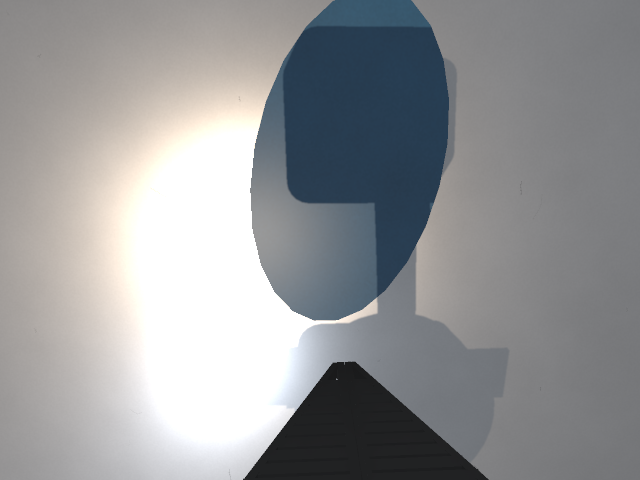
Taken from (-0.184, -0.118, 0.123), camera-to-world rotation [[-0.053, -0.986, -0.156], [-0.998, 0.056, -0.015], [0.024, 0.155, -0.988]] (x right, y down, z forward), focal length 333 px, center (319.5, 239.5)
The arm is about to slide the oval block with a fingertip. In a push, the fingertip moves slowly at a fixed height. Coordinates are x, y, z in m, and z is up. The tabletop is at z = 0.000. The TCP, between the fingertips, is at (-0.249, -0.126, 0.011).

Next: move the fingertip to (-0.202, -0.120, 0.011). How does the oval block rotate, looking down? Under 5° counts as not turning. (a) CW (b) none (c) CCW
a

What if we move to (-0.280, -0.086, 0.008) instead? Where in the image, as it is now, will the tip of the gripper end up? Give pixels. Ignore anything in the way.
(243, 444)
